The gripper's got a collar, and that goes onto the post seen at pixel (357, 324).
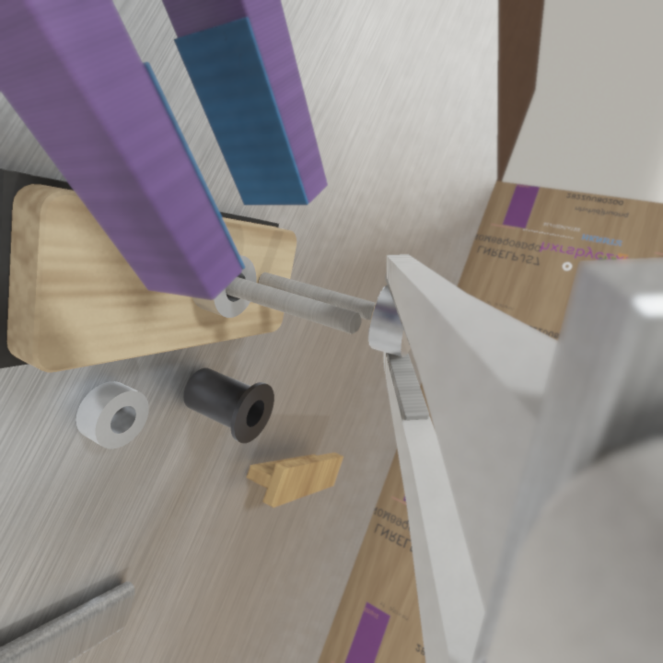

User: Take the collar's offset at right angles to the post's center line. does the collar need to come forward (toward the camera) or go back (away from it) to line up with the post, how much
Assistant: forward, 15 mm

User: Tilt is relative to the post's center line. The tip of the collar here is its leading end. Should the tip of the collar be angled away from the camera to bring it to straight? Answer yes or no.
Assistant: yes

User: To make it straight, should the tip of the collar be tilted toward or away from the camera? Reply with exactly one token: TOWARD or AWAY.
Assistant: AWAY

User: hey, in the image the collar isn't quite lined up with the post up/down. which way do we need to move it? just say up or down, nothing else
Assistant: down
